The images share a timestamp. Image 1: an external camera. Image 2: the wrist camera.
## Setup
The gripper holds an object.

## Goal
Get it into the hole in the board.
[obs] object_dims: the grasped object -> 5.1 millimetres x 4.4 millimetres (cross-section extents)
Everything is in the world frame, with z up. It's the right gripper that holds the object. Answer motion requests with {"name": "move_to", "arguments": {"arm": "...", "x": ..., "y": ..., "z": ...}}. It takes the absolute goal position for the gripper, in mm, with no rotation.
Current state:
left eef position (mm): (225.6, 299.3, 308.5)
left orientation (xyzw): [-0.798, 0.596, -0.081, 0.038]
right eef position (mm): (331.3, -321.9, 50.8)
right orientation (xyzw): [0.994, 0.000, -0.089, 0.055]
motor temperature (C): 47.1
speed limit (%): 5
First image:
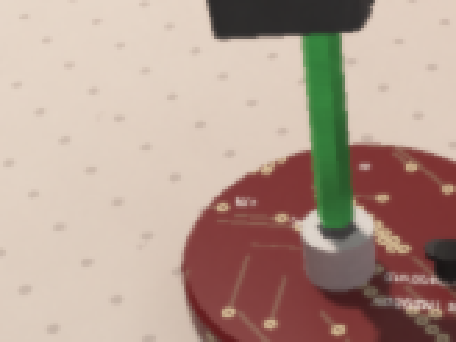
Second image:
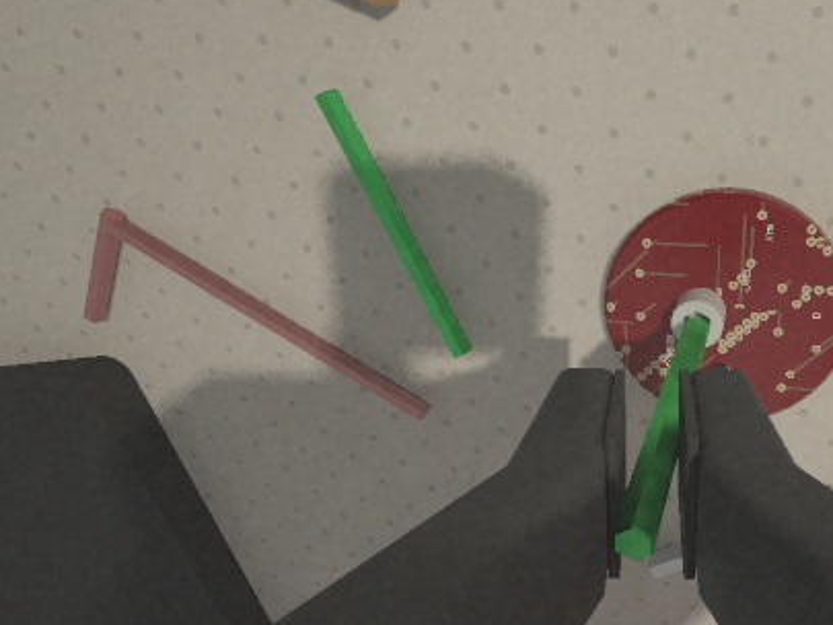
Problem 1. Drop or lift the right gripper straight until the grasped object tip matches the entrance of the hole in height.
{"name": "move_to", "arguments": {"arm": "right", "x": 331.3, "y": -321.9, "z": 49.4}}
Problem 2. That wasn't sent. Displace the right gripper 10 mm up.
{"name": "move_to", "arguments": {"arm": "right", "x": 331.3, "y": -321.9, "z": 60.8}}
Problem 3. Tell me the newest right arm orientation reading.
[0.994, 0.000, -0.089, 0.055]
